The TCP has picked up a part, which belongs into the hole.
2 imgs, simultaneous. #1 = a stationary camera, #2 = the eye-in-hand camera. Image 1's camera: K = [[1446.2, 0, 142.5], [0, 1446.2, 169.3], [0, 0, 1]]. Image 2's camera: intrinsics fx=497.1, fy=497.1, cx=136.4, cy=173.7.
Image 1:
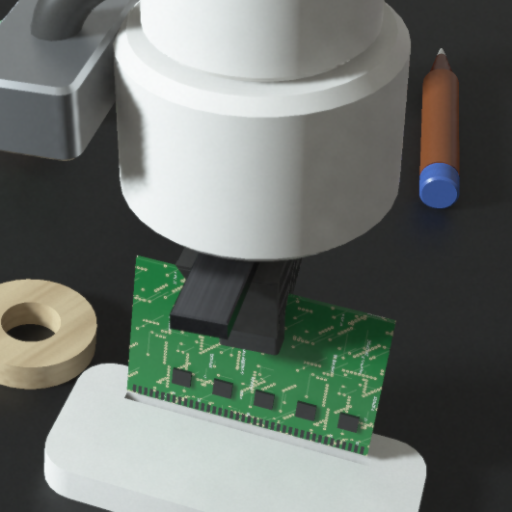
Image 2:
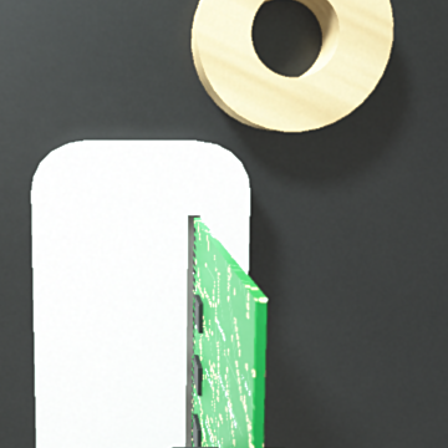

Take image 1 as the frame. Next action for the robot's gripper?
It's lined up and straight, so guide it straight in.
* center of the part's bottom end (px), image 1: (245, 421)
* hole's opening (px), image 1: (245, 428)
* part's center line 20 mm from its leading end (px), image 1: (251, 377)
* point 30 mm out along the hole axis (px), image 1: (255, 361)
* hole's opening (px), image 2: (192, 379)
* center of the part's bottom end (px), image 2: (195, 382)
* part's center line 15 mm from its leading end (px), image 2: (204, 417)
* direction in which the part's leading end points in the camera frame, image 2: [-0.02, -0.09, 1.00]
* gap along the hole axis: 2.5 mm
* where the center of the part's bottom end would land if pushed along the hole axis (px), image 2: (194, 377)
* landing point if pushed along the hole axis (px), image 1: (244, 426)

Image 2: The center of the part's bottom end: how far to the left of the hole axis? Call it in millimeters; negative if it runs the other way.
-0.6
